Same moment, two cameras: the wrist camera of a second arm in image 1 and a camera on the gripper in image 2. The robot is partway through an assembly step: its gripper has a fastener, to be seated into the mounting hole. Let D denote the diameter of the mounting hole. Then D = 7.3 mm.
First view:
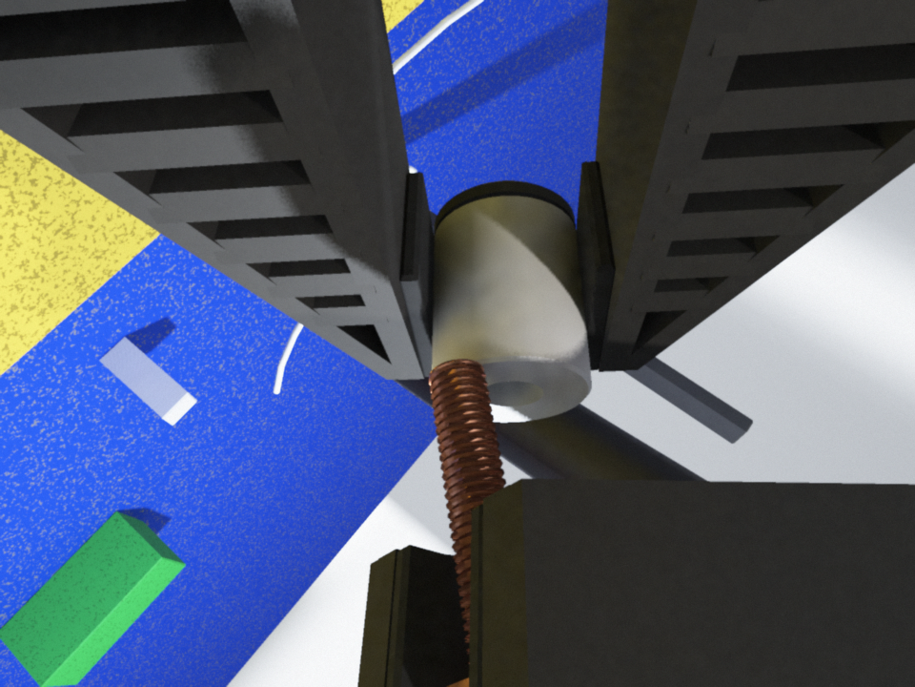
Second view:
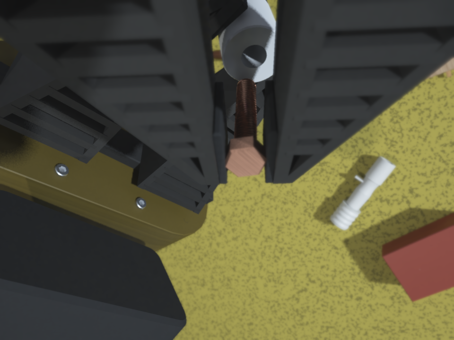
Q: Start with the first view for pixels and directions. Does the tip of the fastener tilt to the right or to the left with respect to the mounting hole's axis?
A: left
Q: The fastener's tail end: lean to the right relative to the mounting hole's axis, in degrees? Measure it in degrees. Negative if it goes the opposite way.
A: +8
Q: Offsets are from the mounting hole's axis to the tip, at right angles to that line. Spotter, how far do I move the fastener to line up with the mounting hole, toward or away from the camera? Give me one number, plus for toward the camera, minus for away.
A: -7.6 mm
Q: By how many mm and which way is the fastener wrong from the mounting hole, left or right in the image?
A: 5.9 mm left
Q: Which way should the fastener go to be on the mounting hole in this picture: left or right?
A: right
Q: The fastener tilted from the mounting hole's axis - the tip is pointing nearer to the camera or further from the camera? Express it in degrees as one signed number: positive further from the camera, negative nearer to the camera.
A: +5
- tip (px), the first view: (456, 372)
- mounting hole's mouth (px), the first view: (511, 394)
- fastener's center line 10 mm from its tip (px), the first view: (471, 462)
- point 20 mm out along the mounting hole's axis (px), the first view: (519, 579)
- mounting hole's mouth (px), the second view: (254, 56)
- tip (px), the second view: (246, 86)
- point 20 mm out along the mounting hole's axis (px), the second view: (266, 101)
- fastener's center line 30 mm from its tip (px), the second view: (245, 155)
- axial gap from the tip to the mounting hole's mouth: 0.7 mm
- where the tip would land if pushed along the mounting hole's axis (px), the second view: (246, 85)
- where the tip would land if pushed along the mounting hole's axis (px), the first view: (456, 366)
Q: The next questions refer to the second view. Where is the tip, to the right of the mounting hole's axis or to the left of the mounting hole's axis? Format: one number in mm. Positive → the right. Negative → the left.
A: -4.3
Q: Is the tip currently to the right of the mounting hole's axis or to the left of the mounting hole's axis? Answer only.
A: left
